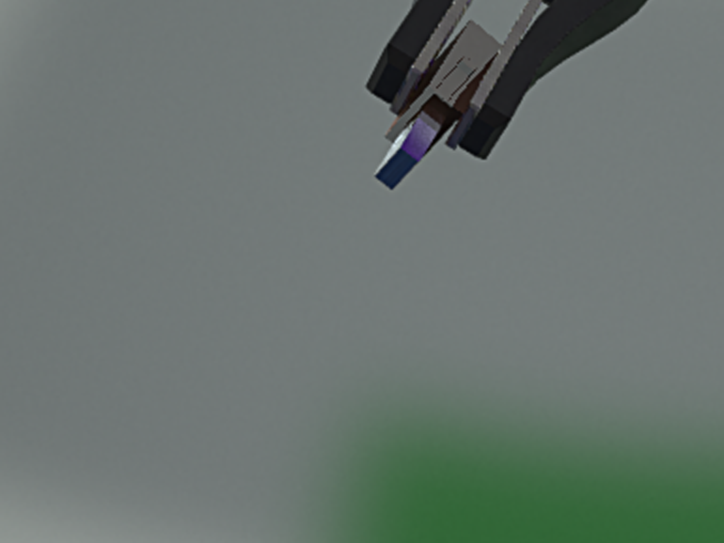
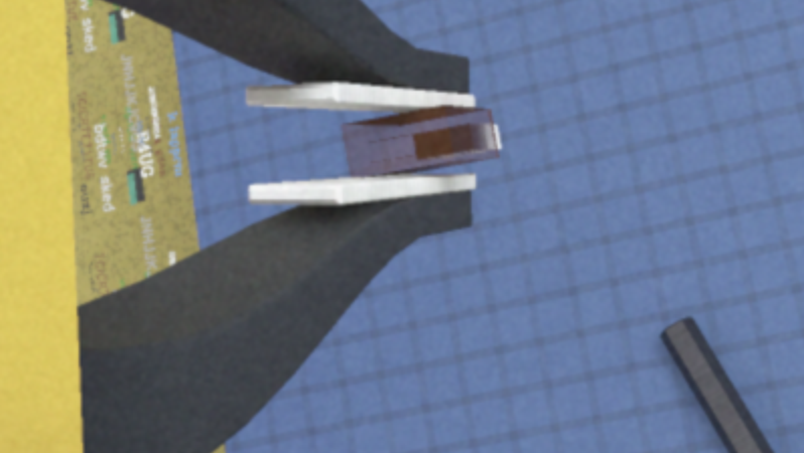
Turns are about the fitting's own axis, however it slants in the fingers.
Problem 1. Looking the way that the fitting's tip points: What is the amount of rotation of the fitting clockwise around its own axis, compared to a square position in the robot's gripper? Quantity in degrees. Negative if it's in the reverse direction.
-9
